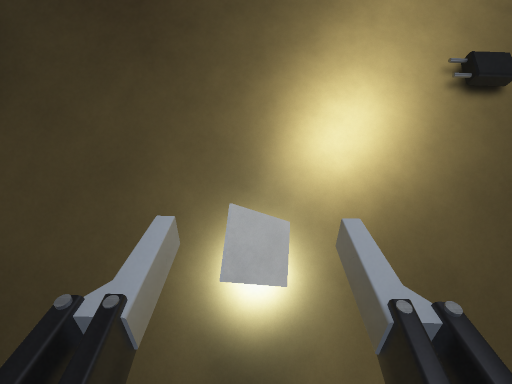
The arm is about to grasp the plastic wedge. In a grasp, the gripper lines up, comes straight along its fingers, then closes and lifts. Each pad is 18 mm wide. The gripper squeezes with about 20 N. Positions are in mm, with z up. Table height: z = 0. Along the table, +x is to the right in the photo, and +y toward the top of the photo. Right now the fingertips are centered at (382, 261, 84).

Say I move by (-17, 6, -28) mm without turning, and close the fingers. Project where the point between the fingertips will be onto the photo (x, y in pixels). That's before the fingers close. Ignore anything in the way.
(229, 229)

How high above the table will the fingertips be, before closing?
55 mm

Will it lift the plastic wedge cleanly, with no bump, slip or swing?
No
